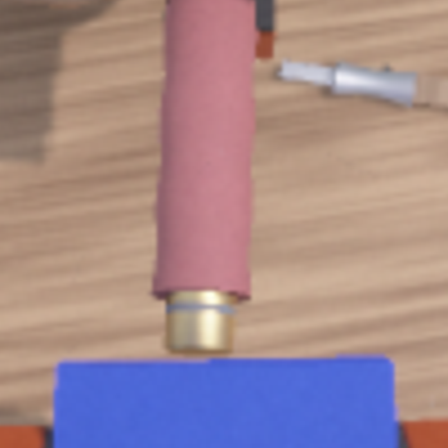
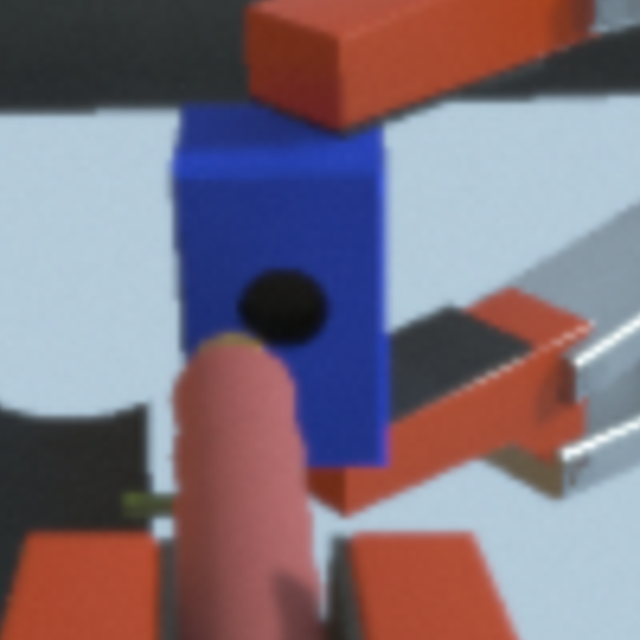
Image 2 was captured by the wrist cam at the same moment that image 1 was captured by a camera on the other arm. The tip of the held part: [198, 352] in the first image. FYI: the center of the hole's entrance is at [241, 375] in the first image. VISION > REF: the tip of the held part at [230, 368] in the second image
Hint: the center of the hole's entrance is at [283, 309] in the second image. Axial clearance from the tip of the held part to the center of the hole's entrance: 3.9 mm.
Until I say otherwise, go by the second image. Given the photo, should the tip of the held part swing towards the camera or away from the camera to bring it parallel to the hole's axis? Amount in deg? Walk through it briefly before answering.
Tip at [230, 368]
30 mm back along its center line: [242, 530]
If it were straight, that would be at [211, 546]
The difference has a component of 16.5 px towards the camera
At about 9.46 px/mm, that's 16.5 / 9.46 = 1.7 mm
Its rear end leans asin(1.7 / 30) = 3° that way, so its tip points away from the camera
So: towards, 3°
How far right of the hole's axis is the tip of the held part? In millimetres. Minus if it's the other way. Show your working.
Tip at [230, 368], hole at [283, 309]
Gap along the axis ≈ 3.9 mm
Pushed straight in, it lands at [232, 349]
Its miss has a component of 48.2 px left
Scale that way ≈ 9.82 px/mm
Offset = 48.2 / 9.82 = 4.9 mm
So: -4.9
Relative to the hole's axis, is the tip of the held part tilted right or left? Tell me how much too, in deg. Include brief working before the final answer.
Tip at [230, 368]
30 mm back along its center line: [242, 530]
If it were straight, that would be at [211, 546]
The difference has a component of 30.0 px right
At about 11.86 px/mm, that's 30.0 / 11.86 = 2.5 mm
Its rear end leans asin(2.5 / 30) = 5° that way, so its tip points left
So: left, 5°
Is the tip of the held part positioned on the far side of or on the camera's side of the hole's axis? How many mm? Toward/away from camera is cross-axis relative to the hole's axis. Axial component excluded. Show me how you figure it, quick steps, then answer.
The second image: tip at [230, 368], hole at [283, 309]
The first image: tip at [198, 352], hole at [241, 375]
Let g be the gap along the axis, d the offset away from the second image's camera, and s the offset to the right in the second image
s ≈ -4.9 mm
In the second image it looks 6.2 mm out along the axis: 0.47 g + 0.88 d + 0.03 s = 6.2
In the first image it looks 2.9 mm out along the axis: 0.98 g - 0.01 d + 0.18 s = 2.9
Solving: g = 3.9 mm, d = 5.1 mm
So: far side, 5.1 mm
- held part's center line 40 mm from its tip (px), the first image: [209, 36]
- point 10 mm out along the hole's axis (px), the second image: [281, 358]
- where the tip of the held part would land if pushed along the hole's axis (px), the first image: [199, 384]
